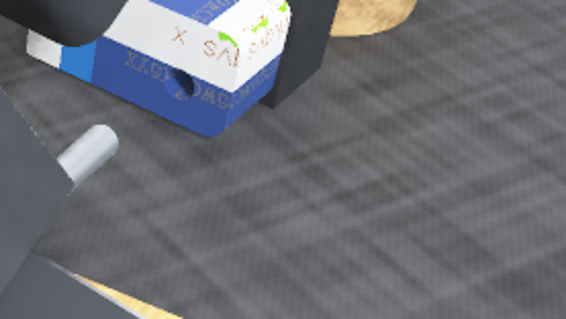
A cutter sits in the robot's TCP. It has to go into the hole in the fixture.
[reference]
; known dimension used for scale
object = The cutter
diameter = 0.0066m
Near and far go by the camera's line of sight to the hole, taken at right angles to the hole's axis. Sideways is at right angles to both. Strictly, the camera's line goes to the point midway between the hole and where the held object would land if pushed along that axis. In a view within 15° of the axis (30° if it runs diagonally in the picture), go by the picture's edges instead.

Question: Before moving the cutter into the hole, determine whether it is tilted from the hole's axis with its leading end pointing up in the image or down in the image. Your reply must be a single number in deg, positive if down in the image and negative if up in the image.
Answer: -2
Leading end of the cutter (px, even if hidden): (105, 138)
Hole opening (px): (179, 84)
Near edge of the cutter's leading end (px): (113, 131)
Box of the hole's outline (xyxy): [164, 68, 194, 100]
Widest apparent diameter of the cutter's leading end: 28 px
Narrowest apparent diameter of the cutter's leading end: 21 px
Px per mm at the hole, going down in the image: 5.0
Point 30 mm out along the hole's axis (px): (95, 150)
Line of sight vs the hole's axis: 40°
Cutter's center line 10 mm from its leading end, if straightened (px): (75, 162)
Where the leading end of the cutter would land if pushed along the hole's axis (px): (176, 82)
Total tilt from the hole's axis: 4°
